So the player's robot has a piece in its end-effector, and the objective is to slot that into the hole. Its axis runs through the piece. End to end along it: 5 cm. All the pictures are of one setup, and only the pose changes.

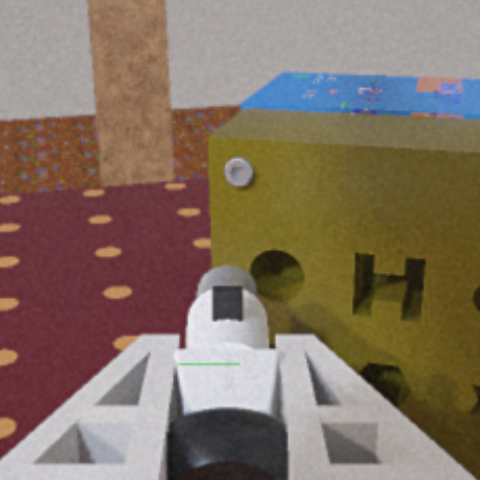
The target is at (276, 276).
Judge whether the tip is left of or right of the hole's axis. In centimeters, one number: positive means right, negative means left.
-0.48
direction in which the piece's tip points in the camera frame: [0.00, -0.41, 0.91]

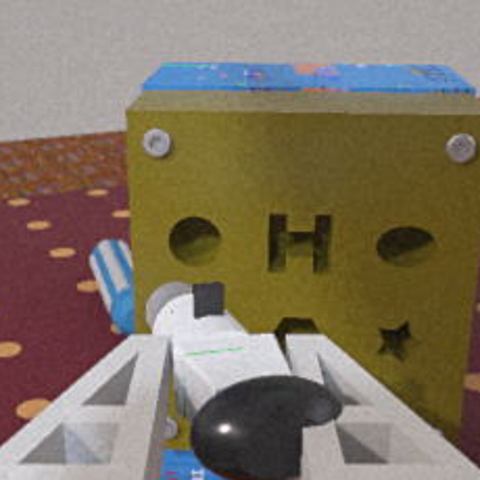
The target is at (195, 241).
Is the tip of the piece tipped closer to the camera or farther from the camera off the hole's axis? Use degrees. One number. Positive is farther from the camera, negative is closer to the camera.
+12
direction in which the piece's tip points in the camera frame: [-0.29, -0.27, 0.92]

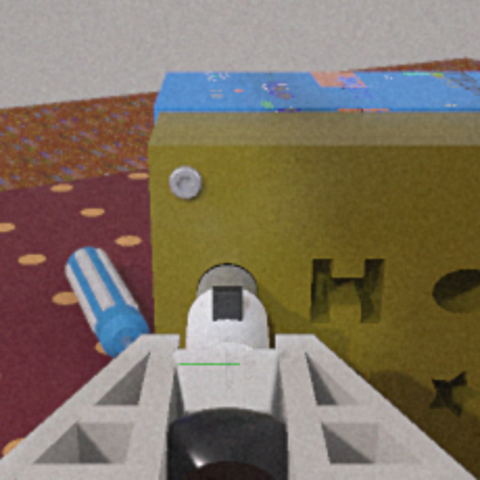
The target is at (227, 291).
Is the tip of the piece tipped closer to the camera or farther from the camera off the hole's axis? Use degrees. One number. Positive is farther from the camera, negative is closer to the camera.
0
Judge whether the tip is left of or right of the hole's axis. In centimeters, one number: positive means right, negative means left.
0.00
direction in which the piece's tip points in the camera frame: [0.00, -0.41, 0.91]

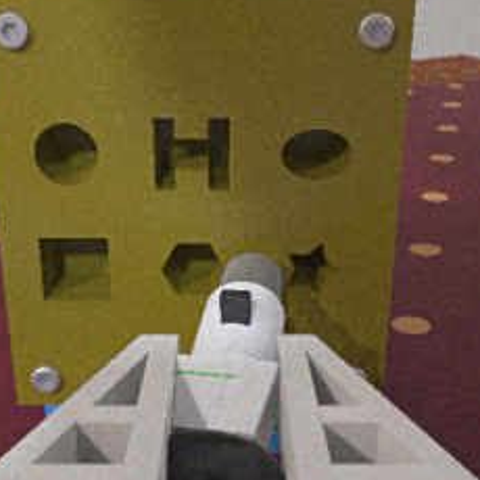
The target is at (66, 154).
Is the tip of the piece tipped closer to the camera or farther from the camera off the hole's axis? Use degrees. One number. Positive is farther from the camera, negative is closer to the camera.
-9
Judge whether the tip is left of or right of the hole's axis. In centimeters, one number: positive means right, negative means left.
+3.22
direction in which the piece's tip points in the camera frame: [0.14, -0.52, 0.84]

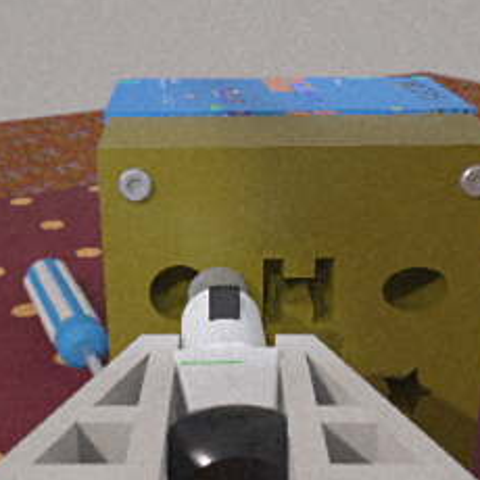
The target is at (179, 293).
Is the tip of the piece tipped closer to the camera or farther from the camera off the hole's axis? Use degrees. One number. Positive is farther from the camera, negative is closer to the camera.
0
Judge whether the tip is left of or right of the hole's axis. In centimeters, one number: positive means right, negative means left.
+0.62
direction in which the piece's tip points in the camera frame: [-0.05, -0.39, 0.92]

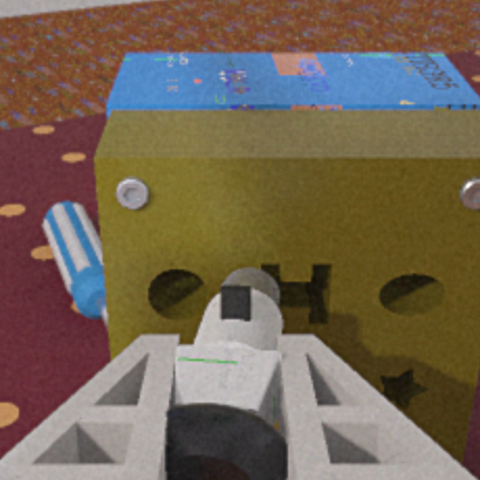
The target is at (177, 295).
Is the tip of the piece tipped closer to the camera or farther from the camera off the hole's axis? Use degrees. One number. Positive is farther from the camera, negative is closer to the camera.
+7
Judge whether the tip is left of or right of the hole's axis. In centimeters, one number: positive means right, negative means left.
+1.17
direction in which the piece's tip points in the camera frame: [0.13, -0.39, 0.91]

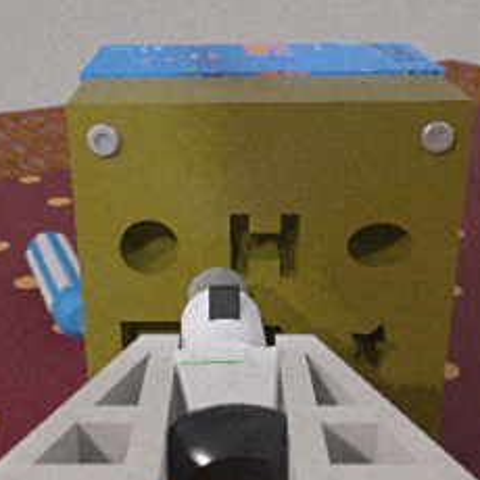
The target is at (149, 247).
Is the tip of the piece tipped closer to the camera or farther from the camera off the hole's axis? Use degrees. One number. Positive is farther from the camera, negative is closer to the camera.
+1
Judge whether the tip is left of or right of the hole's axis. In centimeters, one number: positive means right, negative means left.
+1.18
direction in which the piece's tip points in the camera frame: [-0.05, -0.39, 0.92]

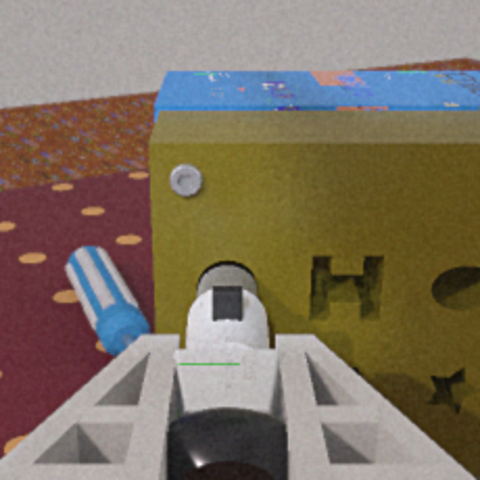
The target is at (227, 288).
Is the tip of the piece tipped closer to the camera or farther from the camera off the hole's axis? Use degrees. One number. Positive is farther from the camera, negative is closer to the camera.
0
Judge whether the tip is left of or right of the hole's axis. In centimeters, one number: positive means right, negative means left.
0.00
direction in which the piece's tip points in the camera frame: [0.00, -0.41, 0.91]
